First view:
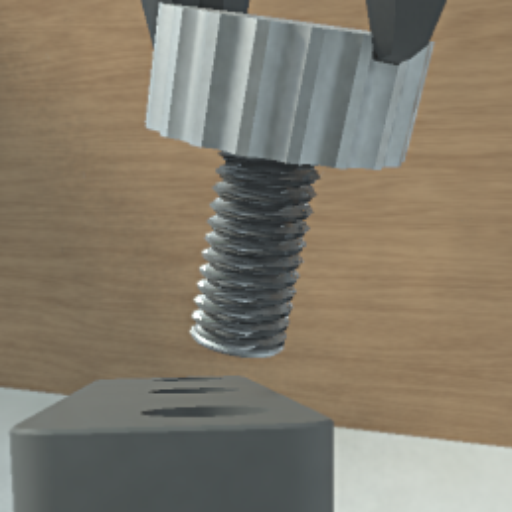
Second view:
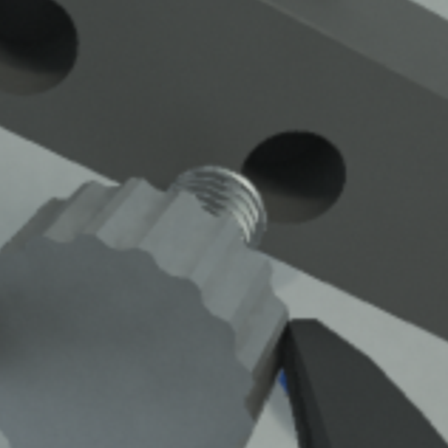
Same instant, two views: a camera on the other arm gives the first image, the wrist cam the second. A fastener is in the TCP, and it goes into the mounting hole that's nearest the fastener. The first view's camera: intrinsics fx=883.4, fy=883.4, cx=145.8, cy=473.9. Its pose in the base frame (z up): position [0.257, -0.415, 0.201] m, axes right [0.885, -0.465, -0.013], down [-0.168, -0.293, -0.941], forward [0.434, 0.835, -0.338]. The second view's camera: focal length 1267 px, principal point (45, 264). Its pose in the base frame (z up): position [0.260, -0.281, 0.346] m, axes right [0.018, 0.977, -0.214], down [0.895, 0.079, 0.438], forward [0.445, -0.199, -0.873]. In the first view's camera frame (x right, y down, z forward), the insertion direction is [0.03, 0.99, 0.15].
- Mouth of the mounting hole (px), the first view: (194, 390)
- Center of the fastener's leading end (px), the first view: (237, 341)
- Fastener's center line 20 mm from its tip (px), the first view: (259, 219)
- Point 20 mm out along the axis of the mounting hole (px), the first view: (191, 275)
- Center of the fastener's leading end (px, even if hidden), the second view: (216, 211)
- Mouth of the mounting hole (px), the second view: (292, 178)
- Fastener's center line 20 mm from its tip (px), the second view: (172, 272)
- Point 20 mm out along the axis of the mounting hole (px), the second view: (311, 242)
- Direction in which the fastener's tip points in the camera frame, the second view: [0.41, -0.45, 0.79]
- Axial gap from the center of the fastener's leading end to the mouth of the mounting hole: 8 mm
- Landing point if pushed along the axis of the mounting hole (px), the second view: (211, 185)
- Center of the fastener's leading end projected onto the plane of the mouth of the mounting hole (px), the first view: (237, 392)

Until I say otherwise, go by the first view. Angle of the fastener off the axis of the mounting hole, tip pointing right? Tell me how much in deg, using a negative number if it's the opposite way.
-10

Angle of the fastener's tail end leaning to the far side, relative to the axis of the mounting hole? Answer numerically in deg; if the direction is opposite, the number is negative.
-20

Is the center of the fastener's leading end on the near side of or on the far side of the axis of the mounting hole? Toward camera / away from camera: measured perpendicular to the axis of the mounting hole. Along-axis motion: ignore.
Near side

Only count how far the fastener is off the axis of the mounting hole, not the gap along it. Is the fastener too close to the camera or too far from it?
Too close

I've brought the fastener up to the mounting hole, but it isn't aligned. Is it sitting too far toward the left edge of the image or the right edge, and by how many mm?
The right edge, 7 mm

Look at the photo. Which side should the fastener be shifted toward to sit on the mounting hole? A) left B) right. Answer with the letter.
A

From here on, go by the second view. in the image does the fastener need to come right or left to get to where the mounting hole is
right
